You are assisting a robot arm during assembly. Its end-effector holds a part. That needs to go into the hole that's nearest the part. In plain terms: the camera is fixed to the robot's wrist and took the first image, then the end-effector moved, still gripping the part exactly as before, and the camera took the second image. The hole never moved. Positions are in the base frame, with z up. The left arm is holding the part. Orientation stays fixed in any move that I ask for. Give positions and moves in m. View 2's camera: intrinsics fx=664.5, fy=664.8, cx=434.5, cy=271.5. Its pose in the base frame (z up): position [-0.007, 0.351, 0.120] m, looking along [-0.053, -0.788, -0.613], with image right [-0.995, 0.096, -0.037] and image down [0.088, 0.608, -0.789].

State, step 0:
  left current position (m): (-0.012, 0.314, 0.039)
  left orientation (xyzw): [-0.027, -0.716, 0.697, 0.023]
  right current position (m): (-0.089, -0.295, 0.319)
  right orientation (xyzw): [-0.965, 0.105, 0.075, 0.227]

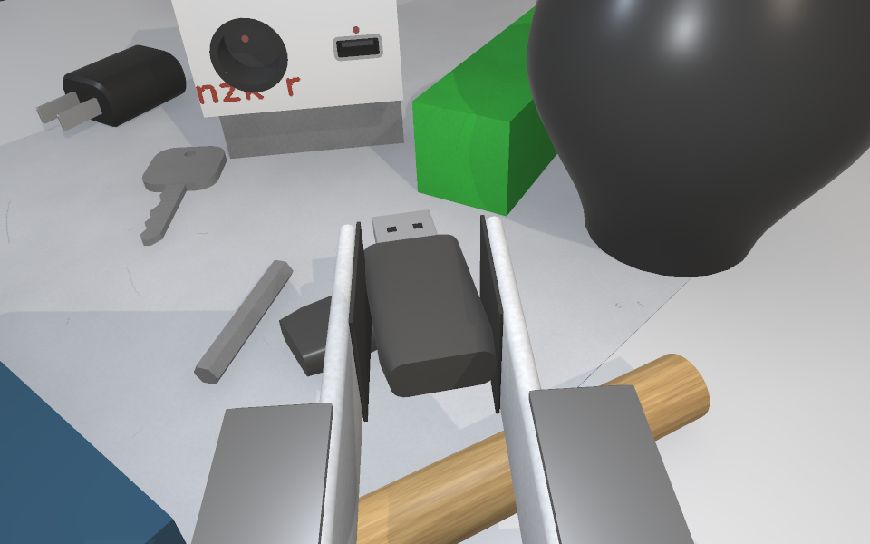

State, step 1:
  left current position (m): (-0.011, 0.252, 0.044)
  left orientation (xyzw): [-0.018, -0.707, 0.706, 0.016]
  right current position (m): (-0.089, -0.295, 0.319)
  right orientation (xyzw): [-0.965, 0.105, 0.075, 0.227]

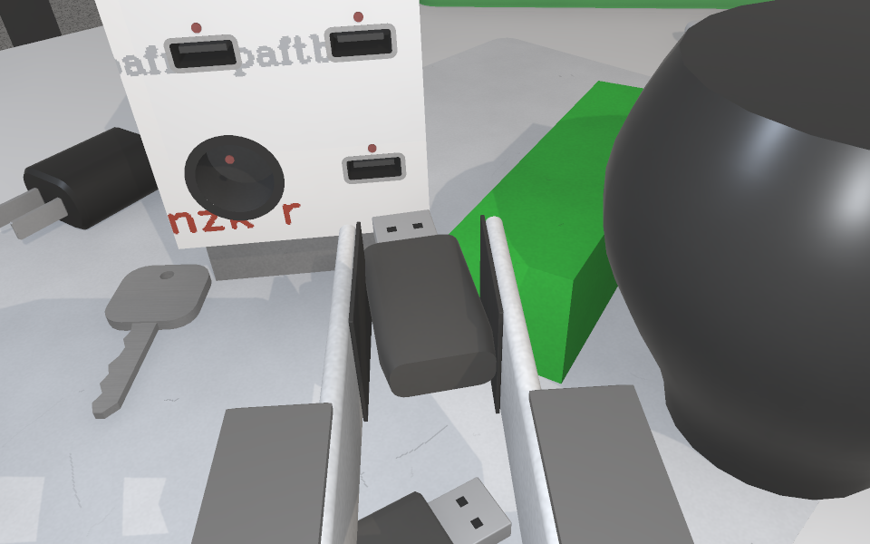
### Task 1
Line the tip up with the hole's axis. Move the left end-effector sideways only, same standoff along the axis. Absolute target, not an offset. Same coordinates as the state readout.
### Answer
(-0.006, 0.252, 0.044)

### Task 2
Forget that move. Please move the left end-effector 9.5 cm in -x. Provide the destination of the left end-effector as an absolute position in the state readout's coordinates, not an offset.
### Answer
(-0.106, 0.252, 0.044)
